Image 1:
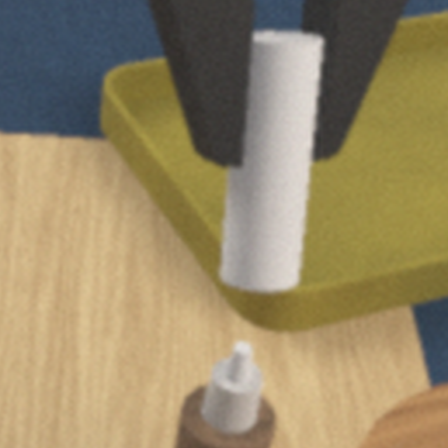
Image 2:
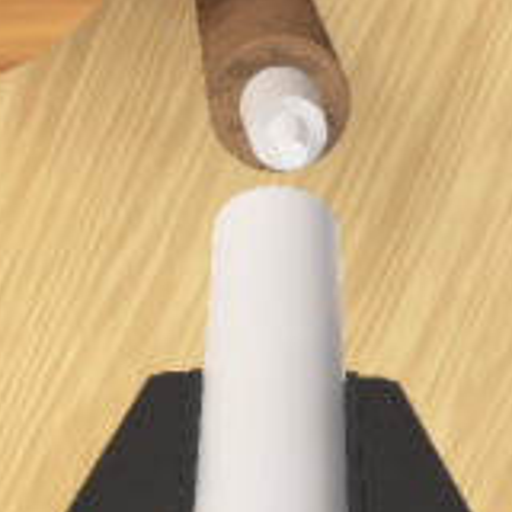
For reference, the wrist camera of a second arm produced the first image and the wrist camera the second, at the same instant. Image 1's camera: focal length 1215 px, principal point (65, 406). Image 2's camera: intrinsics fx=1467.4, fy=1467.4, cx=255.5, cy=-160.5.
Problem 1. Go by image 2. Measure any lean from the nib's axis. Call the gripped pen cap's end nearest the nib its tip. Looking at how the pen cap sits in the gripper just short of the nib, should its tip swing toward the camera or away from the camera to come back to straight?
Its tip should swing 19° away from the camera.
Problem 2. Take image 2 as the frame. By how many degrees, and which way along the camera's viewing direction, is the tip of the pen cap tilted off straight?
19° toward the camera
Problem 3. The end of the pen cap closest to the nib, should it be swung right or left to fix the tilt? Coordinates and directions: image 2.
It should be swung left.
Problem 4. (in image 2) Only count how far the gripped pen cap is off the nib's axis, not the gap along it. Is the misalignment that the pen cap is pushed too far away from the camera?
Yes
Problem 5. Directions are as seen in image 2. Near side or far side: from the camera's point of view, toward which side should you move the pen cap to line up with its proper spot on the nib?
Near side
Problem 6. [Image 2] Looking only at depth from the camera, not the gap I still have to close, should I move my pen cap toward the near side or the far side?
Toward the near side.
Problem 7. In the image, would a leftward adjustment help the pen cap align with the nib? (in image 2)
No
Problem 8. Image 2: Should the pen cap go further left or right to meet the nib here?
right
